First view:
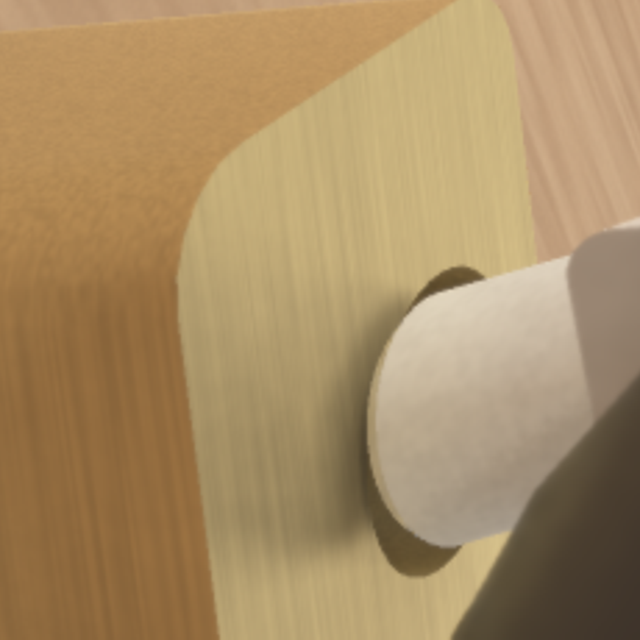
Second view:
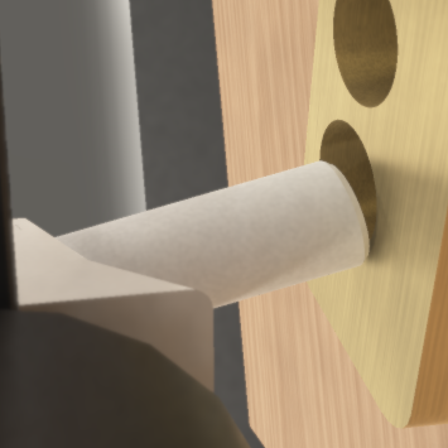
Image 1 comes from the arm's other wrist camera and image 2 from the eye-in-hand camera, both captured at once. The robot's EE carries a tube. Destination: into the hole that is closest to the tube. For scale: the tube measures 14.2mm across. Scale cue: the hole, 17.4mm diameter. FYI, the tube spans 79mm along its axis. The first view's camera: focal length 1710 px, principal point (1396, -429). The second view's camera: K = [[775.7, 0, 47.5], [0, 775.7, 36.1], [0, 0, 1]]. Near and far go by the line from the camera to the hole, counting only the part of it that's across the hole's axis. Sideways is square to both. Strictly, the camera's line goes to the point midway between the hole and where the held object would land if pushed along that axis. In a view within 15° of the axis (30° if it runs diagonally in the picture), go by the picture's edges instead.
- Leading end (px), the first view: (437, 419)
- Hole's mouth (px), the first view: (444, 416)
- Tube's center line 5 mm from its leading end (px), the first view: (517, 396)
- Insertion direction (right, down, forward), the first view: [-1.00, 0.07, -0.05]
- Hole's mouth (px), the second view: (345, 183)
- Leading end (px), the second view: (345, 210)
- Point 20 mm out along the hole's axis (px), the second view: (201, 195)
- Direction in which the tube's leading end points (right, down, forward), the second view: [0.96, -0.28, 0.01]
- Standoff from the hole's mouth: 0.001 m
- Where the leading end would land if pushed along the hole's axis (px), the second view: (356, 209)
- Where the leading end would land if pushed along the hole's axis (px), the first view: (411, 422)
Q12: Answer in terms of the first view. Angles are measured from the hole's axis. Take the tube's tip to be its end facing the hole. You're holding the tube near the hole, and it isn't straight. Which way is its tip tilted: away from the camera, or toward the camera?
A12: away
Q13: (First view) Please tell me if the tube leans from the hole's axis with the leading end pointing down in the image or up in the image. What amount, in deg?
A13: Down, 9.6 deg
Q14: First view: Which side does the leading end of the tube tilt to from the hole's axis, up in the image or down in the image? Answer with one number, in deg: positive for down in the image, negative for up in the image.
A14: 9.6
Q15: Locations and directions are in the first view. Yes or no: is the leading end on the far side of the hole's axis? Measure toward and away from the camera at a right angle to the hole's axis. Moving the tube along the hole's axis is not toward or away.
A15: No
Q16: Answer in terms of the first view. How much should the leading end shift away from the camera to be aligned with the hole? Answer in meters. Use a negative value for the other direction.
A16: 0.004
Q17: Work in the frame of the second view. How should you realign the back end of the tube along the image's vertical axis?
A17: Tilt it up
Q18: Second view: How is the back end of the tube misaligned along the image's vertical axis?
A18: Tilted down
